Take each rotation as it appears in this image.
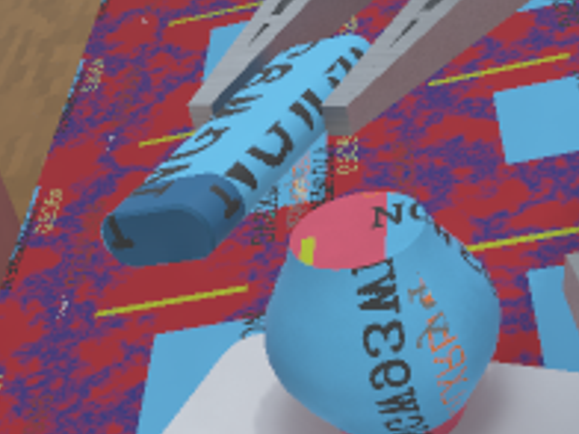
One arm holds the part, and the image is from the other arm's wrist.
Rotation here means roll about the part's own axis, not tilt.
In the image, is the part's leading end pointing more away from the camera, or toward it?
toward

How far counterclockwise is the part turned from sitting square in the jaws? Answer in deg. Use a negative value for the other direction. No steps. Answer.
11

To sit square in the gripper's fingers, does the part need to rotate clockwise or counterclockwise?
clockwise
